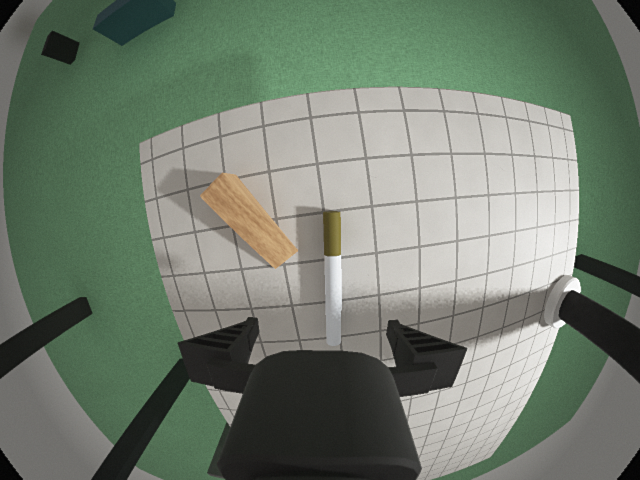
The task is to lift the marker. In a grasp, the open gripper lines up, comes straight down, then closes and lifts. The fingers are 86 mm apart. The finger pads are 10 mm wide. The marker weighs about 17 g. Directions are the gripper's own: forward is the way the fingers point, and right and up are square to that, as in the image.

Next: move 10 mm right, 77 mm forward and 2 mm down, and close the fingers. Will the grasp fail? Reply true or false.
true

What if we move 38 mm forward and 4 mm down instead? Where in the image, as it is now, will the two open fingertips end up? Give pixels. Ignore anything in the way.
(270, 305) and (375, 307)

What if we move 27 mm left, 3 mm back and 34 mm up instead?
(213, 277) and (351, 283)

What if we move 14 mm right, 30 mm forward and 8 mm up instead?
(284, 296) and (396, 297)

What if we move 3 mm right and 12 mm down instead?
(264, 340) and (388, 341)
